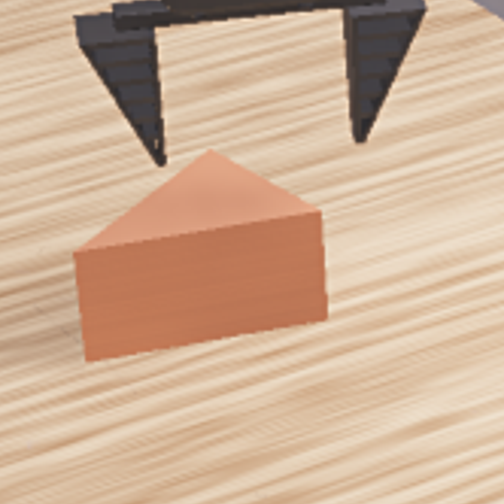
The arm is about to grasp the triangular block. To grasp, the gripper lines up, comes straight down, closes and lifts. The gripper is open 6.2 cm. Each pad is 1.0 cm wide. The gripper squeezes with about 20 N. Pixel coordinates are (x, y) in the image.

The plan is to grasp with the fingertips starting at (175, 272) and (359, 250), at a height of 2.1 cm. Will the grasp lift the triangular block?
No
